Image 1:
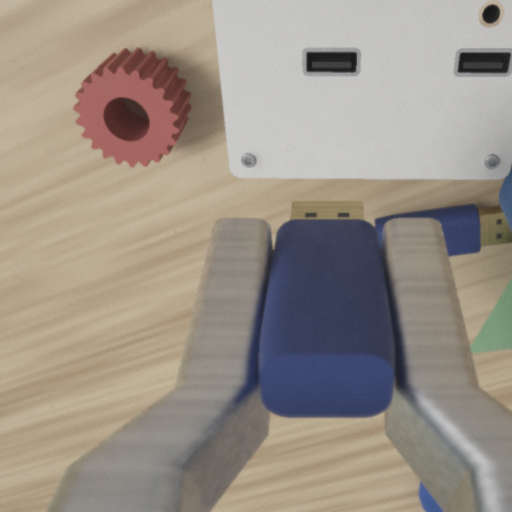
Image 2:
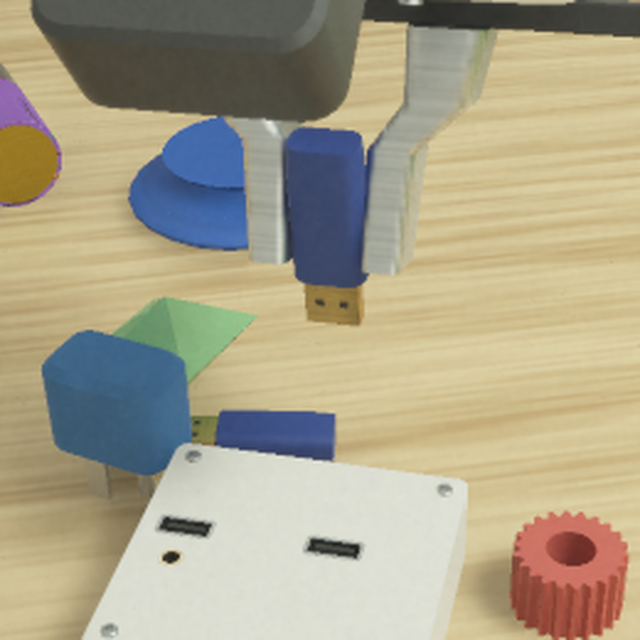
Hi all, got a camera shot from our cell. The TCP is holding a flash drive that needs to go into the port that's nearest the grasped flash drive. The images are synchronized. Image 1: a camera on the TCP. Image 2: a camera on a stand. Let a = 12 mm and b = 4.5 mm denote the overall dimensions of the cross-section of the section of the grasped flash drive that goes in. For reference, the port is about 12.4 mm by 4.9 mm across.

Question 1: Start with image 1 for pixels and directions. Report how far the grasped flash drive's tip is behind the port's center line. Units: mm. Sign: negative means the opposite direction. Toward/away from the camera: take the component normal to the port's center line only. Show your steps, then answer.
Image 1: tip at [327, 212], port at [331, 62]
Image 2: tip at [335, 318], port at [334, 548]
Let g be the gap along the axis, d the offset away from image 1's camera, and s the offset to the right in image 1
s ≈ 0.1 mm
In image 1 it looks 24.2 mm out along the axis: 0.28 g + 0.96 d = 24.2
In image 2 it looks 49.8 mm out along the axis: 0.73 g + 0.65 d + 0.19 s = 49.8
Solving: g = 61.8 mm, d = 7.2 mm
Answer: 7.2
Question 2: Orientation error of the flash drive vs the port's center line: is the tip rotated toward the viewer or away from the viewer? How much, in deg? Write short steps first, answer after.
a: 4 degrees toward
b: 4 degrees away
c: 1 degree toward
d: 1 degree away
If it were straight, the flash drive would be seen about 29° from end-on
It's seen about 25° from end-on
Its back end leans 29 - 25 = 4° toward the viewer, so its tip points away from the viewer
Answer: b
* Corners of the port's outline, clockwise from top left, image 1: [305, 51], [357, 51], [356, 72], [306, 72]
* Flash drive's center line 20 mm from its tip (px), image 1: [327, 272]
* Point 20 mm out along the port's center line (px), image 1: [330, 89]
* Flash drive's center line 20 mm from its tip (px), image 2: [330, 242]
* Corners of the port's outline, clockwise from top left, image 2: [311, 537], [361, 545], [357, 558], [306, 551]
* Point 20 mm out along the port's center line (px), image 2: [332, 484]
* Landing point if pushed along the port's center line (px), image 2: [341, 528]
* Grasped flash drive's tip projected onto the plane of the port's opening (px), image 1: [330, 91]
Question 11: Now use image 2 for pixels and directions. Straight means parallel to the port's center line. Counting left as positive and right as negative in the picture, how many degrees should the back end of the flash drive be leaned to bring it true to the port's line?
-2°
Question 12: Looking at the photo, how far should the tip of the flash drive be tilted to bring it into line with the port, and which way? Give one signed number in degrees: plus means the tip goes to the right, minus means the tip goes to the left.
-2°
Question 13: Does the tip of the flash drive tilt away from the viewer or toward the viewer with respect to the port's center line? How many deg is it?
4 degrees away
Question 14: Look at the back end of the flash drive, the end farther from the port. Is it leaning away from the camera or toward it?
Toward it
